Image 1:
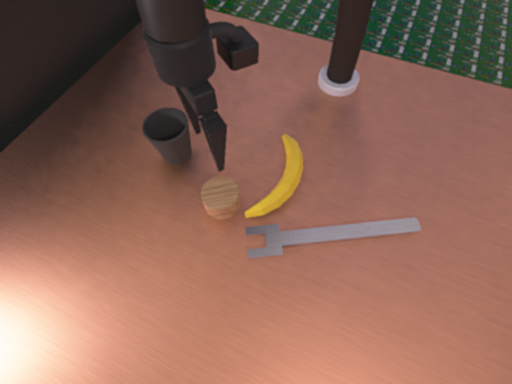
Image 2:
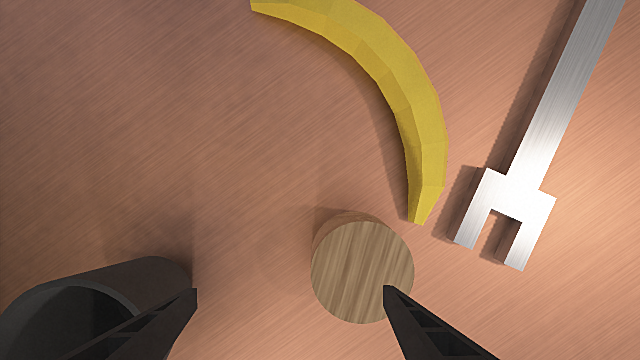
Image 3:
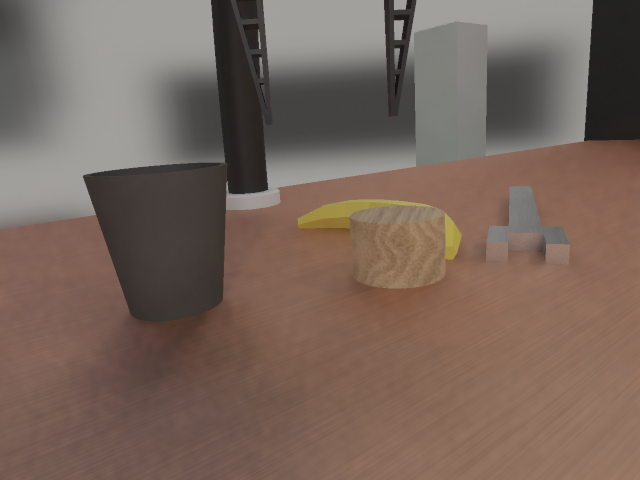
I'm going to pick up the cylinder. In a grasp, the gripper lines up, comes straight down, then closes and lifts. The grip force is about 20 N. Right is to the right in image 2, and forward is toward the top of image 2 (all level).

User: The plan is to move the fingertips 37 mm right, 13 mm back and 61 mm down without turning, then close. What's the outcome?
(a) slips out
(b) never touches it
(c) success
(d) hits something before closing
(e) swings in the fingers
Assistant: b

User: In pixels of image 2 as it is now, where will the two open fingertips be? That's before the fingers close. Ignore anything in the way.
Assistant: [294, 278] and [424, 276]

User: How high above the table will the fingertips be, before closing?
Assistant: 45 mm

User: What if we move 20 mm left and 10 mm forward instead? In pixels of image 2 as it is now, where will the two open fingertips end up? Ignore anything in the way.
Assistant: [148, 274] and [336, 272]
